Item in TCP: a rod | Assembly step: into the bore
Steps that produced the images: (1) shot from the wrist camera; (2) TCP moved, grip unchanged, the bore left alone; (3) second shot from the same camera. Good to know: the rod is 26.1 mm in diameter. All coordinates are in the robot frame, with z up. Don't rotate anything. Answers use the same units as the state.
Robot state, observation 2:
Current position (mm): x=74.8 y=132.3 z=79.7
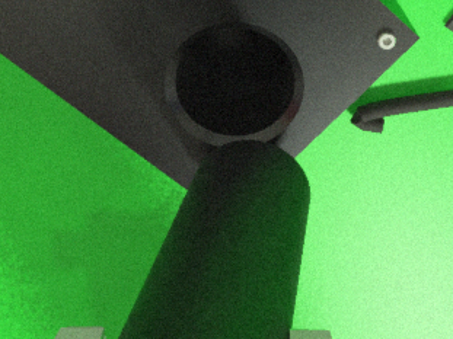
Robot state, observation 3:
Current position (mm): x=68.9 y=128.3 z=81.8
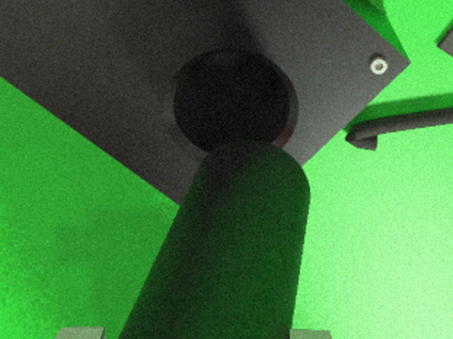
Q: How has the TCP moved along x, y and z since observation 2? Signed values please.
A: x=-5.9 y=-4.0 z=2.1

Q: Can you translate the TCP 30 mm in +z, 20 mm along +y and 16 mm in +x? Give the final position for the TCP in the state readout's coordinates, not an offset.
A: x=84.9 y=148.3 z=111.8

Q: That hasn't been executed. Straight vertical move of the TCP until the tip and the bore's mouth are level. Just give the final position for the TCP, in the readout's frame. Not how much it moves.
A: x=68.9 y=128.3 z=71.5
